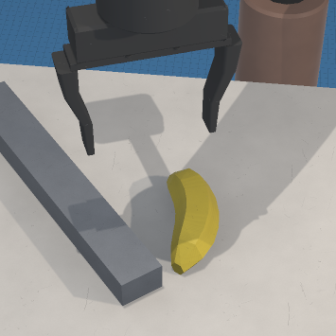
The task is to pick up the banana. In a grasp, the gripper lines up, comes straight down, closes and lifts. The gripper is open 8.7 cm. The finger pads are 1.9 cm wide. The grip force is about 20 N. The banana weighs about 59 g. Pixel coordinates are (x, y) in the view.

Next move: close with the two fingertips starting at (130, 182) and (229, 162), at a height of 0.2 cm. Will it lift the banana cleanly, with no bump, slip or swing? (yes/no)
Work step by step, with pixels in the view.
Way in: clear.
The fingers overlap it by 1.1 cm from their tips.
They only catch its edge, so the first finger pushes it aside.
Answer: no
